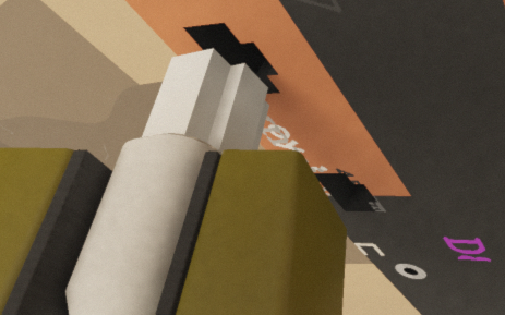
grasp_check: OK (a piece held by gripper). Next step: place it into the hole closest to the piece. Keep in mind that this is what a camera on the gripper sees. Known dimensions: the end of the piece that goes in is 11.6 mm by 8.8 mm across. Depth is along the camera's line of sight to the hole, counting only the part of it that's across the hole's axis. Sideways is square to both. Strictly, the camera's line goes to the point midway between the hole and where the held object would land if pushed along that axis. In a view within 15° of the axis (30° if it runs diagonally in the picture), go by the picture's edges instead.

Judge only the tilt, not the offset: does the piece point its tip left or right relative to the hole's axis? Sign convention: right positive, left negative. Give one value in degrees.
-11

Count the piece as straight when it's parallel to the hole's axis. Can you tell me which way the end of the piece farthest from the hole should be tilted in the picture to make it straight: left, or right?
Left

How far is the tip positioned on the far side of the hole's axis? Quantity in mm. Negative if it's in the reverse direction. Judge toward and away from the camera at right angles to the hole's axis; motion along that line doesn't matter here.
1.8

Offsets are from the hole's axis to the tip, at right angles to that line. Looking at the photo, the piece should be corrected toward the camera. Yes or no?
Yes
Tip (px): [224, 81]
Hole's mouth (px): [234, 61]
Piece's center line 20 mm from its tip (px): [186, 200]
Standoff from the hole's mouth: 2.6 mm
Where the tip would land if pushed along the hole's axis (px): [232, 69]
